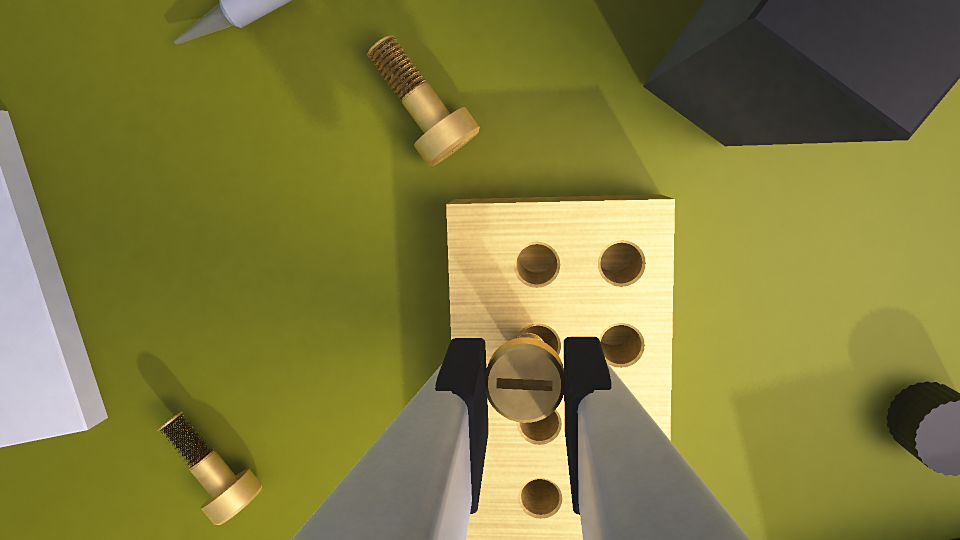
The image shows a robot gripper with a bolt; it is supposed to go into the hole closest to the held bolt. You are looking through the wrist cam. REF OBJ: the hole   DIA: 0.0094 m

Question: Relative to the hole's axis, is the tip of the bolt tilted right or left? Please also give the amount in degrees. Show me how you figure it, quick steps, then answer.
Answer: Tip at (529, 349)
20 mm back along its center line: (526, 371)
If it were straight, that would be at (527, 377)
The difference has a component of 1.7 px left
At about 5.01 px/mm, that's 1.7 / 5.01 = 0.3 mm
Its tail end leans asin(0.3 / 20) = 1° that way, so its tip points right
Answer: right, 1°

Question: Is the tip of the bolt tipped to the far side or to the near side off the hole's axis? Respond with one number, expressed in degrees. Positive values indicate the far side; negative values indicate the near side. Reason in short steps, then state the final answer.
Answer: If it were straight, the bolt would be seen about 16° from end-on
It's seen about 13° from end-on
Its tail end leans 16 - 13 = 3° to the near side, so its tip points to the far side
Answer: 3

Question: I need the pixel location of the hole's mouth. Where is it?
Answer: (537, 345)

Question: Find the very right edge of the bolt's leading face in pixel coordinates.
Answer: (545, 349)

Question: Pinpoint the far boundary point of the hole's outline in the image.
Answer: (537, 365)

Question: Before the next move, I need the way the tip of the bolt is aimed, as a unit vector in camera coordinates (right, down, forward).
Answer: [0.10, -0.10, 0.99]

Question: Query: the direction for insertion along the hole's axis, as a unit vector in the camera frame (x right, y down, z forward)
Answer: [0.08, -0.17, 0.98]
